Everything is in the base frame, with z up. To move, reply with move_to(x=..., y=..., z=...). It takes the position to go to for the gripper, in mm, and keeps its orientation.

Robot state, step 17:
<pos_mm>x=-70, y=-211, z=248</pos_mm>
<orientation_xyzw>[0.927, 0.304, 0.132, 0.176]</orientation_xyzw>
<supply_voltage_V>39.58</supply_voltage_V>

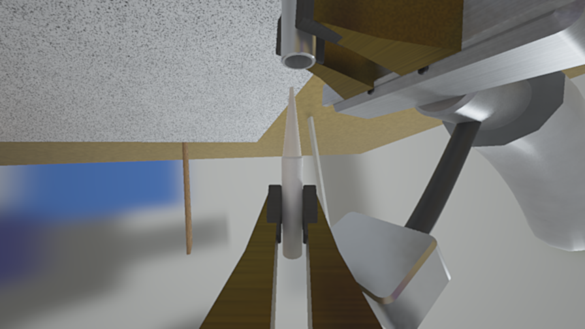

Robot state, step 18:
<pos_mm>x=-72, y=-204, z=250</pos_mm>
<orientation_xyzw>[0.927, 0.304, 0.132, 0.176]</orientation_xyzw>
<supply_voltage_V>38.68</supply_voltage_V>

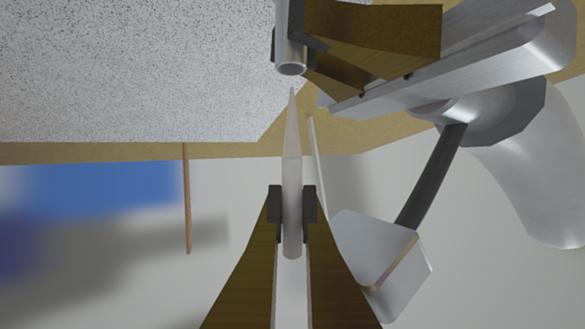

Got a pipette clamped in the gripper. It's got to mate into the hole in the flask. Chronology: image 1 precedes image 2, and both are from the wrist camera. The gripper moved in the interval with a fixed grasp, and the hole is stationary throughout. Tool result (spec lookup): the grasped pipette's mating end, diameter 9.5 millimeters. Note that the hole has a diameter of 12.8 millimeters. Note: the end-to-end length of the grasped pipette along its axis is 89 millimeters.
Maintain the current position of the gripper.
move_to(x=-72, y=-204, z=250)
